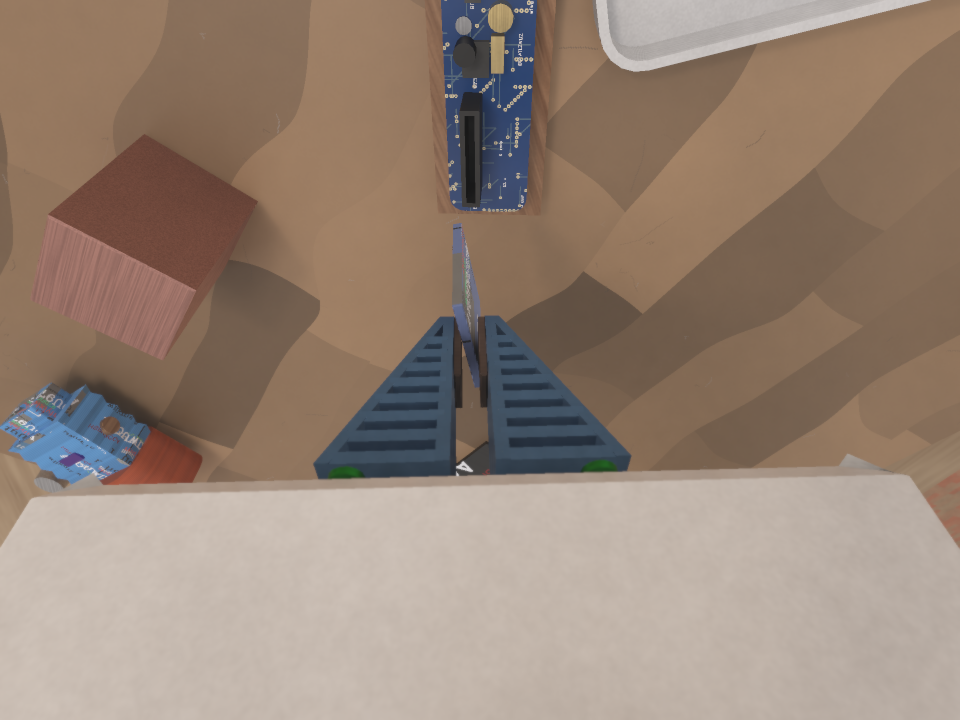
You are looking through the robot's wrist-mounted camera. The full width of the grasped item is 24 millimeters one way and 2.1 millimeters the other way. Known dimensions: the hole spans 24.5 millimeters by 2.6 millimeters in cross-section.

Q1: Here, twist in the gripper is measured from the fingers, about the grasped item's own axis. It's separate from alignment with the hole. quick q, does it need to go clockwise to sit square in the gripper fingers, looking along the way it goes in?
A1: yes
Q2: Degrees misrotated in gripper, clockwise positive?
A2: -10°
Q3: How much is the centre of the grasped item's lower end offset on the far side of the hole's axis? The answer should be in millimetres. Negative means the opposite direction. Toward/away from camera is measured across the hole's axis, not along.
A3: 13.7
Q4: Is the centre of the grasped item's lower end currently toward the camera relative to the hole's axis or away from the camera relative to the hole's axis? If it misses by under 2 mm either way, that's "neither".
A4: Away
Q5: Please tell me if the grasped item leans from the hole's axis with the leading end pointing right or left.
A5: Left
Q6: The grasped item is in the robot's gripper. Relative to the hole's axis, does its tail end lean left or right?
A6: Right
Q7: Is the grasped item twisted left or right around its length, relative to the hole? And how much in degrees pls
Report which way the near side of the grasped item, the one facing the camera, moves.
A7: 10° left
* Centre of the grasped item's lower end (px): [467, 264]
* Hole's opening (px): [470, 161]
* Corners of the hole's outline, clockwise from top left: [464, 116], [474, 116], [475, 203], [466, 203]
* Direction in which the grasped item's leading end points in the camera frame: [-0.02, -0.69, 0.72]
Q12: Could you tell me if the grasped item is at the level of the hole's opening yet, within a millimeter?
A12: No
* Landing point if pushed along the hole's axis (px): [474, 208]
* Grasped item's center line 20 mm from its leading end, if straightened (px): [460, 314]
